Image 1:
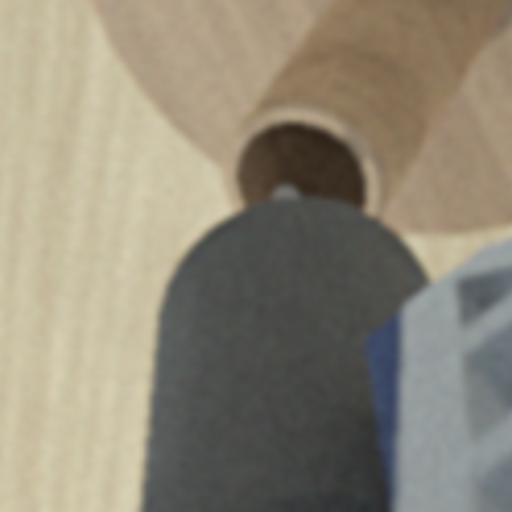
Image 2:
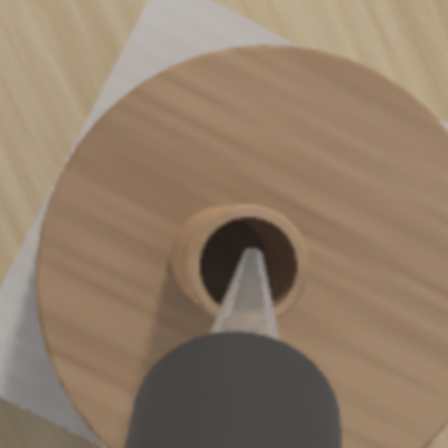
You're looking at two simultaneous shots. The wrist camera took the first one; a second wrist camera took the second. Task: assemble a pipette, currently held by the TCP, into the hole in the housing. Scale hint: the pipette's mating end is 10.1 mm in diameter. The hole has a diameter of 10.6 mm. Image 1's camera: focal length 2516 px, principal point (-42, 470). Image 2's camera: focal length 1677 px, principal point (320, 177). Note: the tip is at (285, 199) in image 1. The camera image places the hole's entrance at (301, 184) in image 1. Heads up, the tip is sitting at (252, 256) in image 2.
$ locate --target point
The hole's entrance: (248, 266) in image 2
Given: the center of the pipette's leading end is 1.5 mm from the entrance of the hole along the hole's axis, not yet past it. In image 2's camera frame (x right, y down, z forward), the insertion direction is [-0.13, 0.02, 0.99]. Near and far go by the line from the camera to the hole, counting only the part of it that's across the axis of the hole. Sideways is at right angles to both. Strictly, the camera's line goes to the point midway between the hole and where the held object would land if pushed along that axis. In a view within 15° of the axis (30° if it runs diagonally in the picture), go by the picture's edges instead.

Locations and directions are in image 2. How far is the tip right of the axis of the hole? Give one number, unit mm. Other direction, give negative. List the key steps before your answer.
Tip at (252, 256), hole at (248, 266)
Gap along the axis ≈ 1.5 mm
Pushed straight in, it lands at (251, 256)
Its miss has a component of 2.7 px right
Scale that way ≈ 9.34 px/mm
Offset = 2.7 / 9.34 = 0.3 mm
Final answer: 0.3
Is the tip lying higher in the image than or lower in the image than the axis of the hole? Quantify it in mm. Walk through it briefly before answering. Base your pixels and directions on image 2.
Tip at (252, 256), hole at (248, 266)
Gap along the axis ≈ 1.5 mm
Pushed straight in, it lands at (251, 256)
Its miss has a component of 9.5 px up in the image
Scale that way ≈ 9.38 px/mm
Offset = 9.5 / 9.38 = 1.0 mm
Final answer: 1.0 mm higher
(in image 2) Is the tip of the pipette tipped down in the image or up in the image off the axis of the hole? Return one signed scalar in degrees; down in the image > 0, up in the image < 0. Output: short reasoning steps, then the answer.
Tip at (252, 256)
30 mm back along its center line: (239, 388)
If it were straight, that would be at (283, 265)
The difference has a component of 124.9 px down in the image
At about 11.31 px/mm, that's 124.9 / 11.31 = 11.0 mm
Its tail end leans asin(11.0 / 30) = 22° that way, so its tip points up in the image
Final answer: -22
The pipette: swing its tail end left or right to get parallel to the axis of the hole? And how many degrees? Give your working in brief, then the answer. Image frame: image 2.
Tip at (252, 256)
30 mm back along its center line: (239, 388)
If it were straight, that would be at (283, 265)
The difference has a component of 41.3 px left
At about 11.24 px/mm, that's 41.3 / 11.24 = 3.7 mm
Its tail end leans asin(3.7 / 30) = 7° that way, so its tip points right
Final answer: 7° right
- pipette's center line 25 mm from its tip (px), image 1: (293, 286)
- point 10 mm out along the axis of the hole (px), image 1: (261, 243)
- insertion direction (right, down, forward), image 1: [0.40, -0.52, 0.76]
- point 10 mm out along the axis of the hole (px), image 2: (257, 269)
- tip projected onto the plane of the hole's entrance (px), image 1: (291, 190)
